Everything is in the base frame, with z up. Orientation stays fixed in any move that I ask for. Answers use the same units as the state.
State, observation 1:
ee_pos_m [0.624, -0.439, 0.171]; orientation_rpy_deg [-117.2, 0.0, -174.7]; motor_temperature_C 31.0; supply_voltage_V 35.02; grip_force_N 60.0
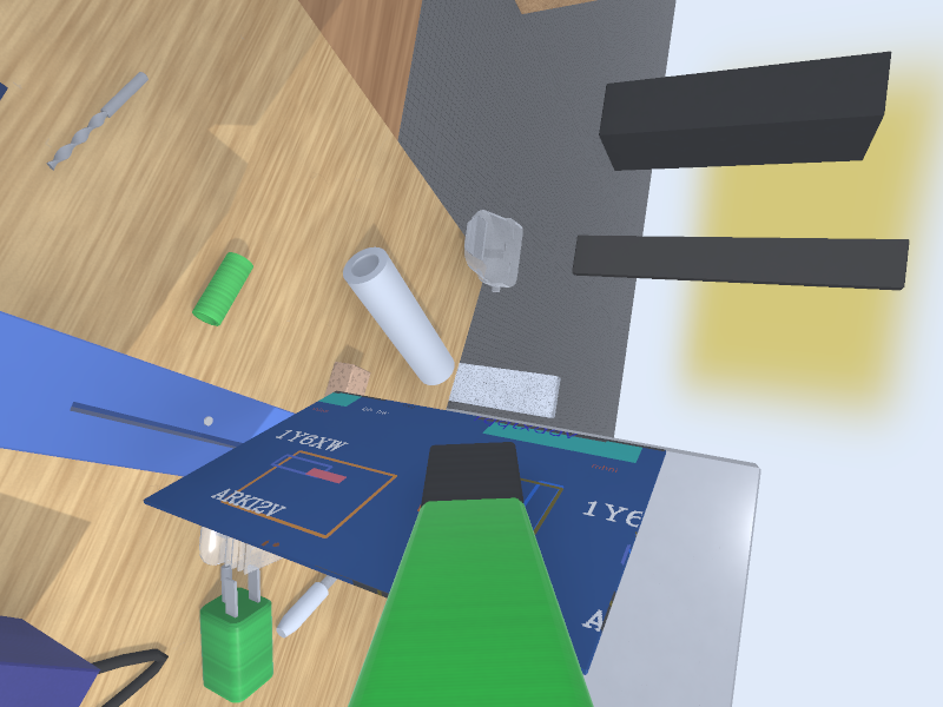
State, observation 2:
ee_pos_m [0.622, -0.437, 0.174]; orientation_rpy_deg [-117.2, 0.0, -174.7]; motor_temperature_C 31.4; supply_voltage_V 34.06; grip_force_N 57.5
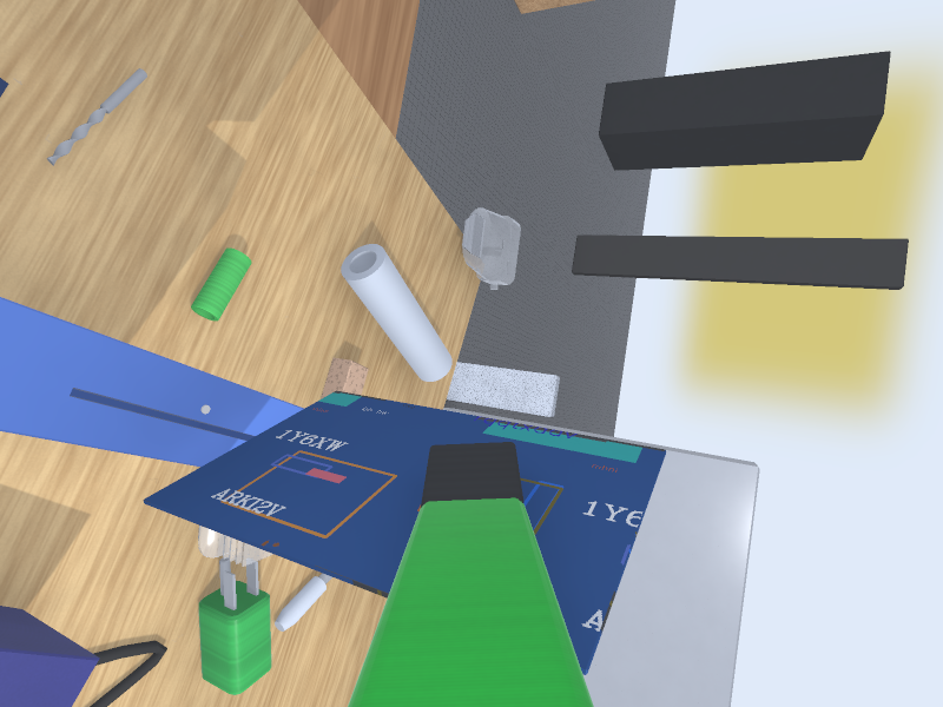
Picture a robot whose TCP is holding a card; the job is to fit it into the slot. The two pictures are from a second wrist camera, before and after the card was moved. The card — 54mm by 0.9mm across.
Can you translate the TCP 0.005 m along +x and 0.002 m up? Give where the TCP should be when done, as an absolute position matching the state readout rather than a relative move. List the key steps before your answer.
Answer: Now at [0.622, -0.437, 0.174]
Move by [0.005, 0.000, 0.002]
x: 0.622 + 0.005 = 0.627
y: -0.437 + 0.000 = -0.437
z: 0.174 + 0.002 = 0.176
Final answer: [0.627, -0.437, 0.176]
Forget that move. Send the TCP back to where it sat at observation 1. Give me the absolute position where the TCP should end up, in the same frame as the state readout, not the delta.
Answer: [0.624, -0.439, 0.171]
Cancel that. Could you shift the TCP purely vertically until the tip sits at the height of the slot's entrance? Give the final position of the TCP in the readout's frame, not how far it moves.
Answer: [0.622, -0.437, 0.166]
